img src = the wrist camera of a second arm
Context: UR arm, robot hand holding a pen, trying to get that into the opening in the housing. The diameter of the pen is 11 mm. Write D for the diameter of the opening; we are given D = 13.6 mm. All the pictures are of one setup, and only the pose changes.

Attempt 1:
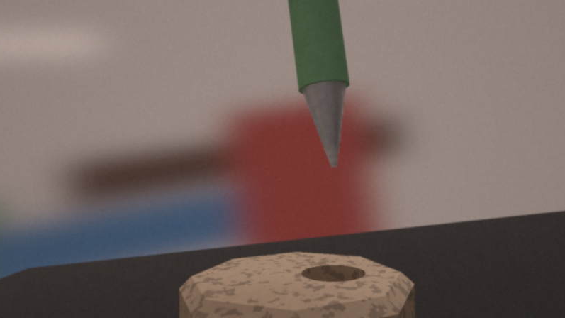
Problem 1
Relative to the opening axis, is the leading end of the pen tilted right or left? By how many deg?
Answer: right, 5 deg
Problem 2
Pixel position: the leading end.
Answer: (334, 166)
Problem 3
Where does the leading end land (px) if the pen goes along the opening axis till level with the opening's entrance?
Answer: (337, 277)
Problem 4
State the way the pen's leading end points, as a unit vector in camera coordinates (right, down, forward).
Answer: [0.11, 0.98, -0.16]
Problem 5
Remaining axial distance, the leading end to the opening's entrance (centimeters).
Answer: 2.25 cm

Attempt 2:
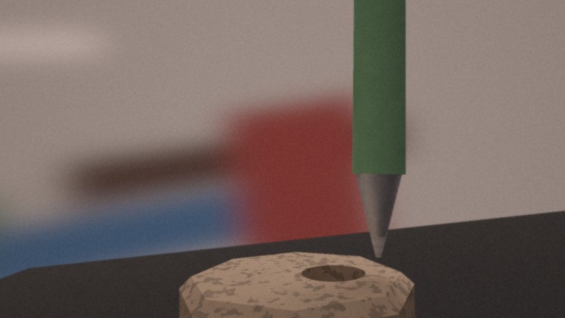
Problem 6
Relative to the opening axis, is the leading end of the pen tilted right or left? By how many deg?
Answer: left, 3 deg
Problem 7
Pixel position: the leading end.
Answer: (378, 256)
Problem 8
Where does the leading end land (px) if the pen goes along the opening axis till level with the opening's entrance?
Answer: (379, 275)
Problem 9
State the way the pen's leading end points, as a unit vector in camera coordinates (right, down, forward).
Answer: [-0.02, 1.00, -0.08]
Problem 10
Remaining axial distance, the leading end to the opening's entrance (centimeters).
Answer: 0.38 cm
